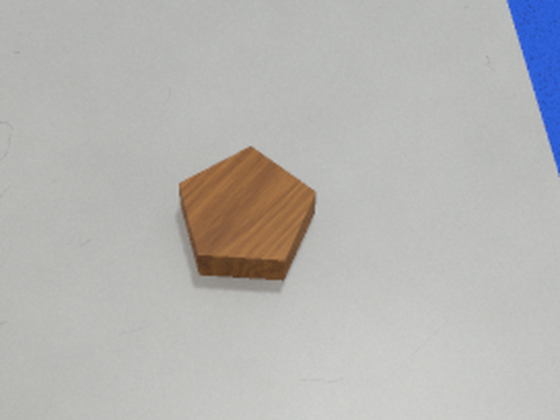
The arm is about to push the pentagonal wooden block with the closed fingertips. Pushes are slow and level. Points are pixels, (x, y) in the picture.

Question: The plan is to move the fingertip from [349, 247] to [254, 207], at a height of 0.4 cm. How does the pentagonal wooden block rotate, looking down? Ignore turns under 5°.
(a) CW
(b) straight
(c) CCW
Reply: c

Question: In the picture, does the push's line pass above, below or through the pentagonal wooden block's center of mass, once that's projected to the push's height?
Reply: Above it

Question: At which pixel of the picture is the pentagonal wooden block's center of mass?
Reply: [245, 217]
